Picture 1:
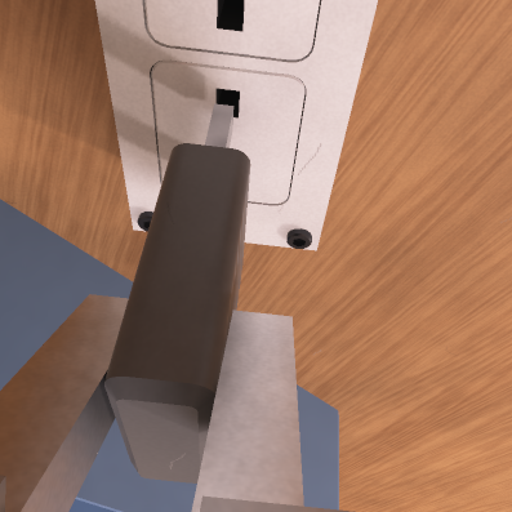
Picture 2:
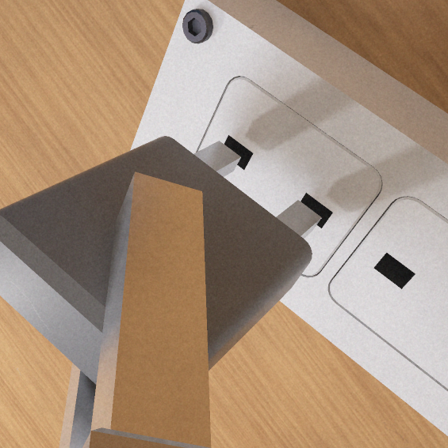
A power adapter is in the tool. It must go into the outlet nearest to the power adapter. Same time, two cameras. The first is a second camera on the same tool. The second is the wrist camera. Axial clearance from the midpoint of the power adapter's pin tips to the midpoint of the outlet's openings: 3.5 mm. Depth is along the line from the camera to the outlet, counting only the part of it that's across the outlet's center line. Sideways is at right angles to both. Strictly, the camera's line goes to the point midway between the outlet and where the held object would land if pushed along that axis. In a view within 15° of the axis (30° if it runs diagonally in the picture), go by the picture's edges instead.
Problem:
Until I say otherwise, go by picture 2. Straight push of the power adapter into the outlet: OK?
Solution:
Yes. It's lined up and straight, so slide it straight in.
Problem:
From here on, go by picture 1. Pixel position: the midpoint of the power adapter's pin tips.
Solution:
(223, 153)
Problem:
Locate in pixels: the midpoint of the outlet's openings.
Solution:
(226, 141)
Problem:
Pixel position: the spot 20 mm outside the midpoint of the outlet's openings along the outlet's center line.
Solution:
(213, 208)
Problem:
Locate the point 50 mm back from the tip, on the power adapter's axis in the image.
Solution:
(181, 363)
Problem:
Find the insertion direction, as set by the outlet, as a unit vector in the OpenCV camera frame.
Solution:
[0.07, -0.75, 0.66]
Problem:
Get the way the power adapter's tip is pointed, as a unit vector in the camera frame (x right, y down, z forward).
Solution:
[0.07, -0.75, 0.66]
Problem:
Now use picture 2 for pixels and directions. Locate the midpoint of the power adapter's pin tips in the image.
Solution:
(266, 184)
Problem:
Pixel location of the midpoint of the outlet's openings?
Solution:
(274, 181)
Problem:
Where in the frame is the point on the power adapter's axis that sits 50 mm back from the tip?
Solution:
(119, 284)
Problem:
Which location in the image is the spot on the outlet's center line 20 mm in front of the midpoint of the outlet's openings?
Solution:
(228, 213)
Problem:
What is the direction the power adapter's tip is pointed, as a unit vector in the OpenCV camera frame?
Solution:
[0.57, -0.42, 0.71]
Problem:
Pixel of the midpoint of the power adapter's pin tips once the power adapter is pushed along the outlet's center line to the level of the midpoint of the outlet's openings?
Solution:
(273, 179)
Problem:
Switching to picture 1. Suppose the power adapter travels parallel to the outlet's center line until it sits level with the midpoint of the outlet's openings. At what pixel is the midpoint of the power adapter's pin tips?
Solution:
(225, 142)
